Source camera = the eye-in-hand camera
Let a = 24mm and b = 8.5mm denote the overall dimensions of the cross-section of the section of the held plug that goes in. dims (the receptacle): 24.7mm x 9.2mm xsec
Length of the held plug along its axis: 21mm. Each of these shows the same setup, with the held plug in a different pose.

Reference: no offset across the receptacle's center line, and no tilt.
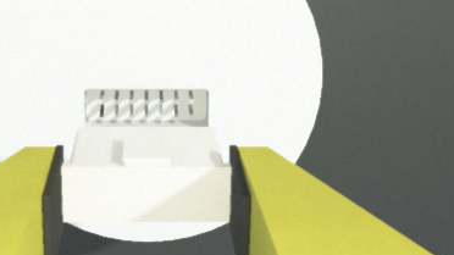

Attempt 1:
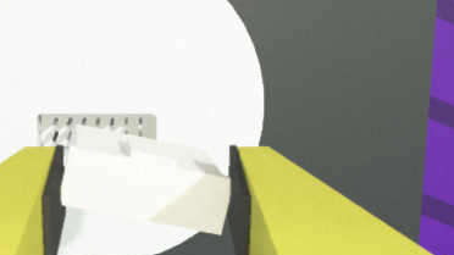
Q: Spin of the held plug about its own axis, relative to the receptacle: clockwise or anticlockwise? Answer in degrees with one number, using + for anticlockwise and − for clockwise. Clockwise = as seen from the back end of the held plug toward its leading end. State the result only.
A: -13

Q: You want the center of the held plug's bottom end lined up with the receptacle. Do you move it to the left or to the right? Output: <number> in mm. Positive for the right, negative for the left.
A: -8.6

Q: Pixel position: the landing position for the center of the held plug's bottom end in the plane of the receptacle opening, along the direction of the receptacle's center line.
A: [138, 121]

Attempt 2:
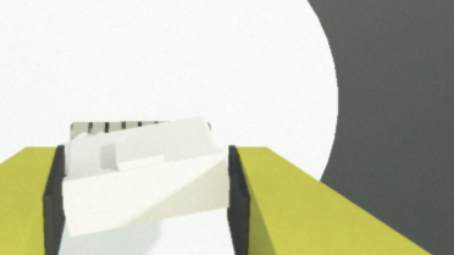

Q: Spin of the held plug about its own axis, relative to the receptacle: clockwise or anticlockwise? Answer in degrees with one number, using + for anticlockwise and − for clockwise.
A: +10

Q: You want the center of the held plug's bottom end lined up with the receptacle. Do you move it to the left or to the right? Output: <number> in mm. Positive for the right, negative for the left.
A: -0.1

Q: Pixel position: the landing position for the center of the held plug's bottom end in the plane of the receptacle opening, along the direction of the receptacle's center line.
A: [140, 145]

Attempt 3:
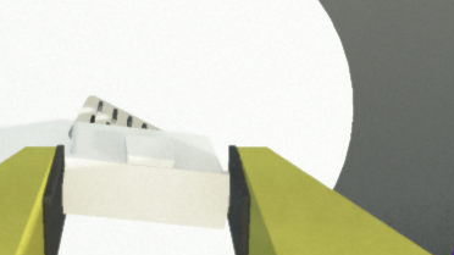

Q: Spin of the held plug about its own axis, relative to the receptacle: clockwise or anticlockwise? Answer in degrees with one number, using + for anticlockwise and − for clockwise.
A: +21

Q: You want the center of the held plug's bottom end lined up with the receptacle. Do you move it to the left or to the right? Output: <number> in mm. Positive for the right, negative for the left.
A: 0.0

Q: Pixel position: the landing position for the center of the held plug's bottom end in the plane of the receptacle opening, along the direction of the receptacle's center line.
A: [140, 146]

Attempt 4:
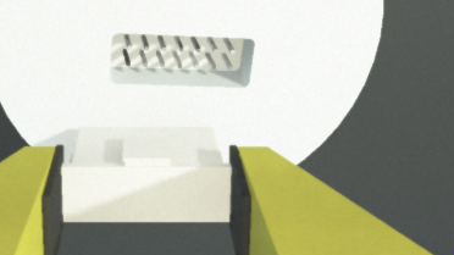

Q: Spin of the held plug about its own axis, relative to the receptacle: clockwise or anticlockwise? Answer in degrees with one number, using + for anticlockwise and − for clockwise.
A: +4

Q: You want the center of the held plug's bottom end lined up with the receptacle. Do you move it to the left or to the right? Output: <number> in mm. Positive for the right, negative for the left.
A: +10.7

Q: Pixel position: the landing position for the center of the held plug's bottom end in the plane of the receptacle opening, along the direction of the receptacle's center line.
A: [143, 139]

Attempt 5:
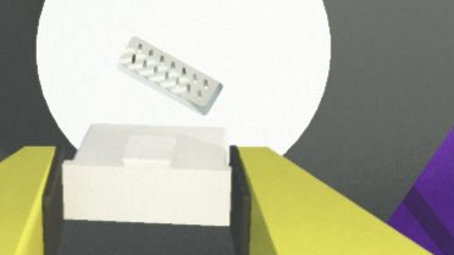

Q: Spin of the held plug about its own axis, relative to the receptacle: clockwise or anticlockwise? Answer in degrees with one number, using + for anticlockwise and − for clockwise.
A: +29

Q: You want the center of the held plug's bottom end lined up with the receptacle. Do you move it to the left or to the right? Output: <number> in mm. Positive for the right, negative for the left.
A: +1.8

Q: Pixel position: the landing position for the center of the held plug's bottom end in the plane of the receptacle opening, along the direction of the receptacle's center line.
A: [162, 69]

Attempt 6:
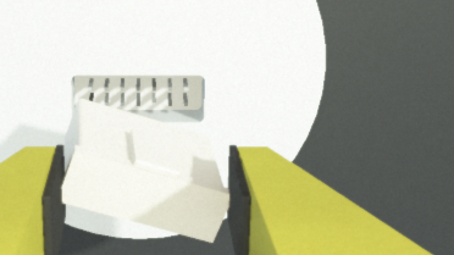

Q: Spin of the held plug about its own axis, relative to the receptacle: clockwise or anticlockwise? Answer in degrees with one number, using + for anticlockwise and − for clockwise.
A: -19

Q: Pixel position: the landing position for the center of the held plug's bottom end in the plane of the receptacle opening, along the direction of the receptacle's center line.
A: [138, 115]

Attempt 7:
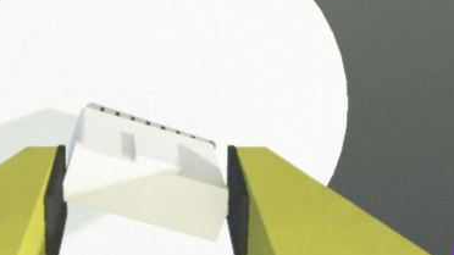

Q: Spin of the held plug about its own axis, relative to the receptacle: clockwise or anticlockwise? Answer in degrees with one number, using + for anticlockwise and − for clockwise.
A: 0

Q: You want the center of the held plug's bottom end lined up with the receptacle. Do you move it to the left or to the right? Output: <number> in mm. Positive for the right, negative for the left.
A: +0.7

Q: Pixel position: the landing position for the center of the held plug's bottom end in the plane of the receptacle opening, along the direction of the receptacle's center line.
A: [141, 134]
